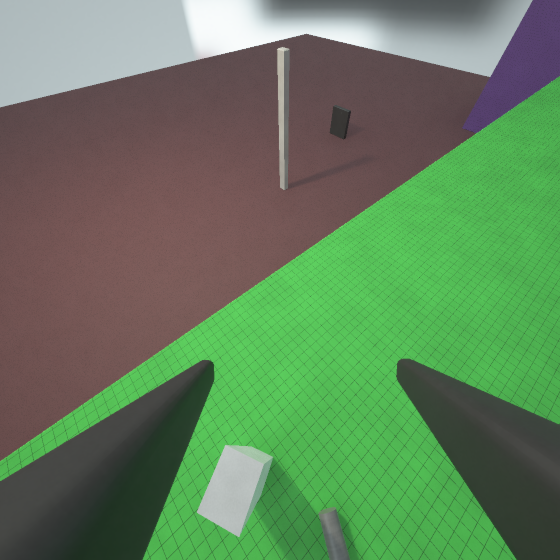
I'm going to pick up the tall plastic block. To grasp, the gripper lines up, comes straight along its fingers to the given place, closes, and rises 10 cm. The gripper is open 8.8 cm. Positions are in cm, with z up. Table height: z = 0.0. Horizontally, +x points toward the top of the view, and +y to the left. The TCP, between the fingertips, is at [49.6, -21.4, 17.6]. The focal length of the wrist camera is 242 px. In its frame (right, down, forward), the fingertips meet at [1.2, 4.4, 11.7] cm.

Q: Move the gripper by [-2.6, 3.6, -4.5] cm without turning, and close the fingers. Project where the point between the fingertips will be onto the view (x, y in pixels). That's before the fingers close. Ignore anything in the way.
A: [239, 438]

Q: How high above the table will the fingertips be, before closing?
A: 13.1 cm

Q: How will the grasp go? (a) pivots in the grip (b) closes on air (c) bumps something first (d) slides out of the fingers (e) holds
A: d

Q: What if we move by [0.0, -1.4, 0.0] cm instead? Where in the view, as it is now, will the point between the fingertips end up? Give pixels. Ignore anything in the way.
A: [334, 370]

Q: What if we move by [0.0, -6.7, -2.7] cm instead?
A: [420, 382]

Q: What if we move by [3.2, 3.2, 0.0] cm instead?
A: [245, 310]

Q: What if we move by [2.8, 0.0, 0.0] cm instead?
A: [301, 317]

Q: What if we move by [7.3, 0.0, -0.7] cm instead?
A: [297, 261]

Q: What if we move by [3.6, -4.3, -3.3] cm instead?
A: [361, 327]

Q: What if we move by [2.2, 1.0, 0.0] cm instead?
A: [284, 327]

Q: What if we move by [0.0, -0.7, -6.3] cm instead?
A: [309, 394]
